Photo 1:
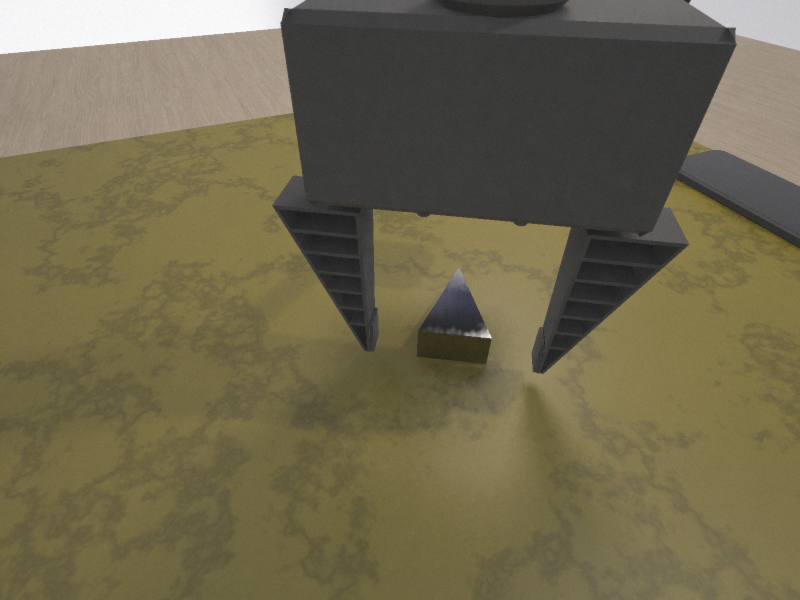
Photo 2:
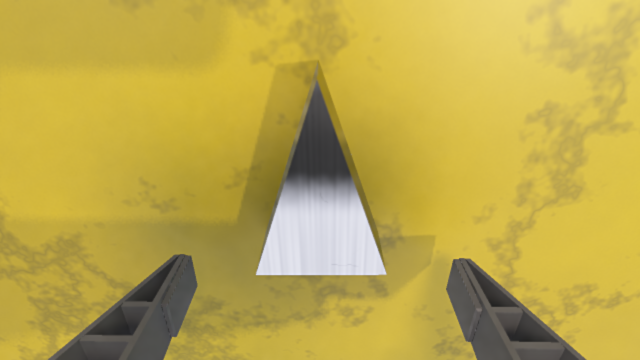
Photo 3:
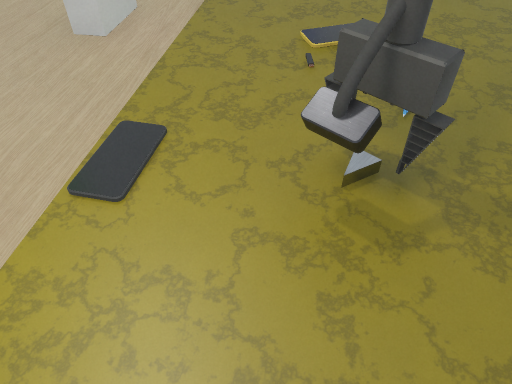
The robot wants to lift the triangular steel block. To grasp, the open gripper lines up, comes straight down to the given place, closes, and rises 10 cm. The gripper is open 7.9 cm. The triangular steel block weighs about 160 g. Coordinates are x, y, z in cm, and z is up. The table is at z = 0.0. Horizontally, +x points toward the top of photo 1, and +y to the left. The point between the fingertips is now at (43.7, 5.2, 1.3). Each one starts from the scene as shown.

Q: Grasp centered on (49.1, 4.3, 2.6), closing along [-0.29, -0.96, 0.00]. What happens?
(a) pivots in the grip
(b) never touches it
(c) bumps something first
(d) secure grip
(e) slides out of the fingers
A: b

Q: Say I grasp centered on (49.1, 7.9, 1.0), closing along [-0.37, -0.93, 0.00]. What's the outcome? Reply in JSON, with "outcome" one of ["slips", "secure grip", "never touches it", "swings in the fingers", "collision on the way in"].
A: {"outcome": "collision on the way in"}

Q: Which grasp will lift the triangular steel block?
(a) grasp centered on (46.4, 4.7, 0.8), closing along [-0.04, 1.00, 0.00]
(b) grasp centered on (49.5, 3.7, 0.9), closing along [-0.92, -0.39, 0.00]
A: (a)

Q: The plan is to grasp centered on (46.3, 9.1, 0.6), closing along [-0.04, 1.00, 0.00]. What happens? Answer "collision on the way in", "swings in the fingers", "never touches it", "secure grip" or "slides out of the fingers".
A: collision on the way in

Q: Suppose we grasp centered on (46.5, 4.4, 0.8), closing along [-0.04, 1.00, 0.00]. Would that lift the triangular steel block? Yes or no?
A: Yes

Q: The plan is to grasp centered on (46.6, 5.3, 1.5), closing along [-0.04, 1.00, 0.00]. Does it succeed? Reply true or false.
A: true

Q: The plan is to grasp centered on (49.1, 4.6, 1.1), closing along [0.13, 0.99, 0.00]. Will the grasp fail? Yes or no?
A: No

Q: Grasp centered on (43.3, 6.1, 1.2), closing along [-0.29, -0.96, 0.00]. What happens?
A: The fingers miss it, and close on air.

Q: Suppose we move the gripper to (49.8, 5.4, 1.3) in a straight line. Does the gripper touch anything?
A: No

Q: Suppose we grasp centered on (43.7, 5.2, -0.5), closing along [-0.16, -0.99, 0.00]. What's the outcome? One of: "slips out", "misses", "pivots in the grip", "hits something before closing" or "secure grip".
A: hits something before closing

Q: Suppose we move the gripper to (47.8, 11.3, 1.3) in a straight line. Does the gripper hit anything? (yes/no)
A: yes
